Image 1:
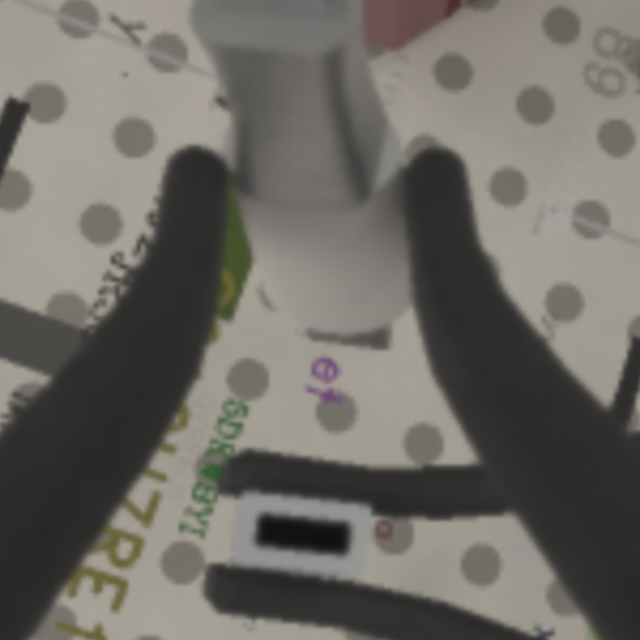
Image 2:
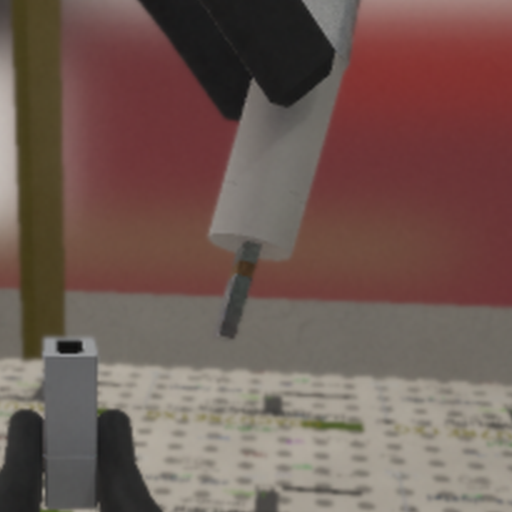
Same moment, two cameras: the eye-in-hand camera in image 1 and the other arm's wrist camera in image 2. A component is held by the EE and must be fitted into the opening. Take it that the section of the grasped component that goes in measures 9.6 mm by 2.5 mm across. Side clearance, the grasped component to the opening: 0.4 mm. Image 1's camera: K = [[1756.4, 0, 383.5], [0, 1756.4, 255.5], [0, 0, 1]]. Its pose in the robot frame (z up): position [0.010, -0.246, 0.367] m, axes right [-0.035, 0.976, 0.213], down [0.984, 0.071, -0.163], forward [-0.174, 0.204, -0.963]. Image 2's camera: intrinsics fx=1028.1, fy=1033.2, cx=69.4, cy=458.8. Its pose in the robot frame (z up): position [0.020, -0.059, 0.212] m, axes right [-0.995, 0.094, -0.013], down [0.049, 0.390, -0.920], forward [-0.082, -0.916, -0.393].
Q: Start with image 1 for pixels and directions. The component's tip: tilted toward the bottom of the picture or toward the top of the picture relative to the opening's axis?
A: Down
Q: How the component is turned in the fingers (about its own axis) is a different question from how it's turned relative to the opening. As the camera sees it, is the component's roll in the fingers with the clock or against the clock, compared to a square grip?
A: with the clock
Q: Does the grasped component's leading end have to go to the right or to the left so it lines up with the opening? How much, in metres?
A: Left, 0.0053 m
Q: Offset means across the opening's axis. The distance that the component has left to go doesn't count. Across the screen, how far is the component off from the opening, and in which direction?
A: 5.3 mm to the right
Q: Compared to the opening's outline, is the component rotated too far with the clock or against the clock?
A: with
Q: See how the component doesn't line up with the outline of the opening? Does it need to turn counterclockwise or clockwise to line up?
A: counterclockwise
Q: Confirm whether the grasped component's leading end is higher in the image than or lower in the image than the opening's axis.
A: Higher
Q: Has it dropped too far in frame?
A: No
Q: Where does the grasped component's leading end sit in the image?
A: (351, 336)
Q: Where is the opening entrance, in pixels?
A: (303, 534)
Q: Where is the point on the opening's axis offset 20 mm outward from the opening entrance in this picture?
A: (316, 528)
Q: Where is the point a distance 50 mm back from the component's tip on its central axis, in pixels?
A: (302, 104)
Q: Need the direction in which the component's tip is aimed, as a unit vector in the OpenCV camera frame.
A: [0.07, 0.47, 0.88]
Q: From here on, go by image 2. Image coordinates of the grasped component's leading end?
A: (223, 338)
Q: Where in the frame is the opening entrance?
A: (69, 346)
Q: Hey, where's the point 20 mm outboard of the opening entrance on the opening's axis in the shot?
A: (69, 212)
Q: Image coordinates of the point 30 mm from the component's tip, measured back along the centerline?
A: (278, 143)
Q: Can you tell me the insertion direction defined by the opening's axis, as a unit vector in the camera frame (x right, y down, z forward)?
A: [0.00, 0.96, 0.29]
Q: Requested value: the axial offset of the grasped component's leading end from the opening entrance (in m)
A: 0.0015 m
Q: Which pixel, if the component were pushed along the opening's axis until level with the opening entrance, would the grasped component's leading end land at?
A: (222, 348)
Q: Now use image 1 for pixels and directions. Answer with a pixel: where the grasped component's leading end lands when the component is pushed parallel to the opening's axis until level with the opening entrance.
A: (350, 338)
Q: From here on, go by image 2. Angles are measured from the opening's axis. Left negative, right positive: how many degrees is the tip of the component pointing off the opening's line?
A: -15°
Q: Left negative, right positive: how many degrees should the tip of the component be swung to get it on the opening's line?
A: 15°
